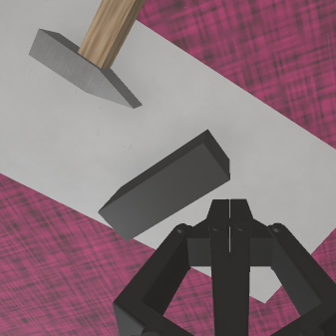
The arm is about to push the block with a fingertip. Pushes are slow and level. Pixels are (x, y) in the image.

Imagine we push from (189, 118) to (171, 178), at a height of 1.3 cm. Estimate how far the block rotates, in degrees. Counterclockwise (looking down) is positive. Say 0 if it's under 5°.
-33
